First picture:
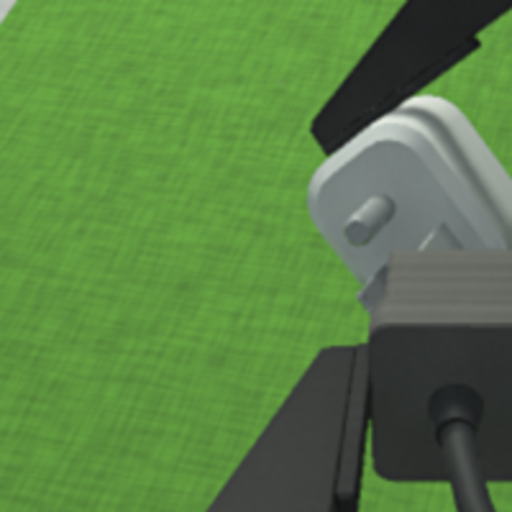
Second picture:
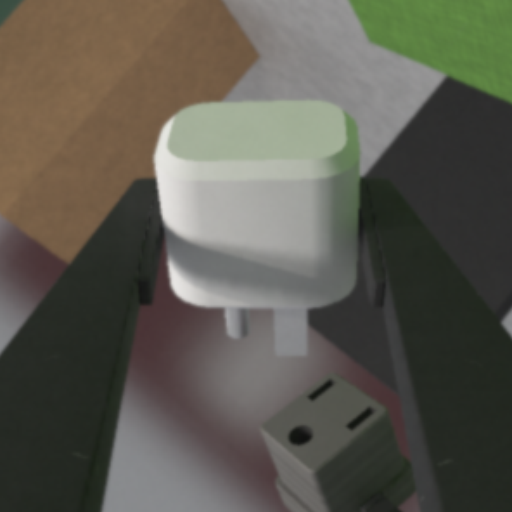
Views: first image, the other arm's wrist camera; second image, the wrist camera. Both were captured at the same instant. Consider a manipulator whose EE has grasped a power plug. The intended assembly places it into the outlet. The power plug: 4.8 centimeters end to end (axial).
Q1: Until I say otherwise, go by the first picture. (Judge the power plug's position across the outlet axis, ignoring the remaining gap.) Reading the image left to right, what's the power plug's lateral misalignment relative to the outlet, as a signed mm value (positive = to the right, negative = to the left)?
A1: -11.7 mm
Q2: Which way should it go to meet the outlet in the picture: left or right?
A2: Right
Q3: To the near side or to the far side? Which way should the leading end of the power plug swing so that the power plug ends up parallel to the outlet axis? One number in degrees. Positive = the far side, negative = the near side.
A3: 9
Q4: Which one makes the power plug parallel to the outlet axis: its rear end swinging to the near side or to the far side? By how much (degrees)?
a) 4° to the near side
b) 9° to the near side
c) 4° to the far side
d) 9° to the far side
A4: b
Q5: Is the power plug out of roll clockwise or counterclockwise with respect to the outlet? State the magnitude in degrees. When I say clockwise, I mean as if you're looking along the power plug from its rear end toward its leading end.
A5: clockwise, 39°
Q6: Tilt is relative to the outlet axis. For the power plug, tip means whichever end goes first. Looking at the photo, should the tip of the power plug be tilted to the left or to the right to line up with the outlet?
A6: To the right.
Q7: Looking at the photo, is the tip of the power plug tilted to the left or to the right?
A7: To the left.
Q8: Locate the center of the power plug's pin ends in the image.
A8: (380, 262)
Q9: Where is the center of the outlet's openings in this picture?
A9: (456, 315)
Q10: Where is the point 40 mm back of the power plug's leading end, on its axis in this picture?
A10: (434, 201)
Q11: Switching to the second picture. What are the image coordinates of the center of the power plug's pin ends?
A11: (267, 332)
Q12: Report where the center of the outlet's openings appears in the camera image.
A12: (322, 418)
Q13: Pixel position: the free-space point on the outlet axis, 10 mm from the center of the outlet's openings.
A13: (309, 383)
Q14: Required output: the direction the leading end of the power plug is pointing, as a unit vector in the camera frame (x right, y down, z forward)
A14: [0.07, 0.81, 0.58]
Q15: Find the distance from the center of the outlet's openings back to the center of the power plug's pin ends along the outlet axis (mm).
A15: 17.2 mm
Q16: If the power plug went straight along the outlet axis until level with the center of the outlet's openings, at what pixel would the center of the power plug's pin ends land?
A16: (289, 391)
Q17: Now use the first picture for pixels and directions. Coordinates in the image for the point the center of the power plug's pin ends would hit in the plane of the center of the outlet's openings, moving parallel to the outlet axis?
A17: (373, 316)
